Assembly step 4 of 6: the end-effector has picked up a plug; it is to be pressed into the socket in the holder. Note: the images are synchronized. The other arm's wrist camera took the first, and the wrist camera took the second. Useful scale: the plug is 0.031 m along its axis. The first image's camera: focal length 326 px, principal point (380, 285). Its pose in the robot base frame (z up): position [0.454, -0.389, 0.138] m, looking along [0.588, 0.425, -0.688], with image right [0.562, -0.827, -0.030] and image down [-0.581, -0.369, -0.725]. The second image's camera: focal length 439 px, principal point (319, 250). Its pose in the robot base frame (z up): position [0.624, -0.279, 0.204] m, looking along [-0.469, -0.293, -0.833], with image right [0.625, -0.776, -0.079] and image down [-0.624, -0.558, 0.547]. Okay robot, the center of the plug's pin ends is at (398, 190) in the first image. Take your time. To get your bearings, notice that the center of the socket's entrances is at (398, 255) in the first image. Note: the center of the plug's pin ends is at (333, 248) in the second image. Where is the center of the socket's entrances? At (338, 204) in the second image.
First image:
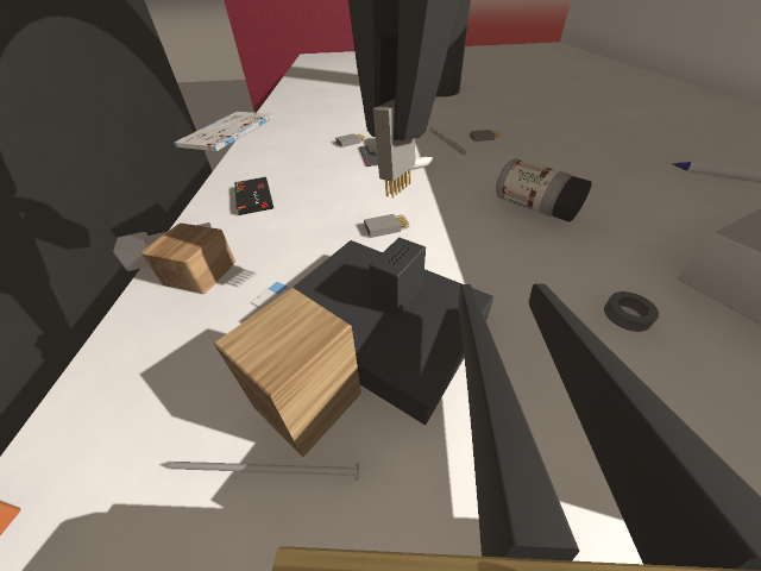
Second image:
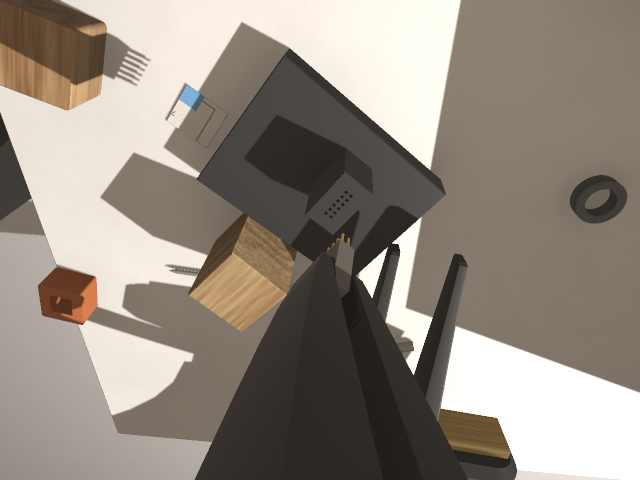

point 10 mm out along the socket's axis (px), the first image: (398, 237)
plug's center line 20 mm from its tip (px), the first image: (396, 137)
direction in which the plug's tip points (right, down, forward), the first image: [0.09, 0.75, 0.66]
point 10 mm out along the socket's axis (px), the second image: (337, 216)
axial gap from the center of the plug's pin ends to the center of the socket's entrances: 32.6 mm
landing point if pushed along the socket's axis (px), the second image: (338, 205)
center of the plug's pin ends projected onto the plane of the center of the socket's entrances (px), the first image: (398, 255)

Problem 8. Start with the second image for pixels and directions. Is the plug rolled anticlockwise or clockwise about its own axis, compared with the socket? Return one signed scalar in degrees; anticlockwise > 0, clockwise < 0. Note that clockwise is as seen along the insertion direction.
0

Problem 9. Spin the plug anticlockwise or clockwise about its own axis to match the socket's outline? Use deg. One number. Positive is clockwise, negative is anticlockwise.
0

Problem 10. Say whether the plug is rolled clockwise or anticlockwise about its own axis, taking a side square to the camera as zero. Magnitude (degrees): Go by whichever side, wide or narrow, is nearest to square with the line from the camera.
30 degrees clockwise

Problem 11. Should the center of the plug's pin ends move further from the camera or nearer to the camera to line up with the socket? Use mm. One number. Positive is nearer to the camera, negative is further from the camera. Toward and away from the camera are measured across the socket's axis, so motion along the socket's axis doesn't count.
0.1

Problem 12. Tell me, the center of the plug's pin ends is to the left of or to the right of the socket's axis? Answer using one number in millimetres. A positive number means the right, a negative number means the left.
-0.1

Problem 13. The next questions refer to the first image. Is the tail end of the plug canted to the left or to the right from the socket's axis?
left

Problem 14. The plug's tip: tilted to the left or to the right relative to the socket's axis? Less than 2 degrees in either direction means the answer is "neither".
right
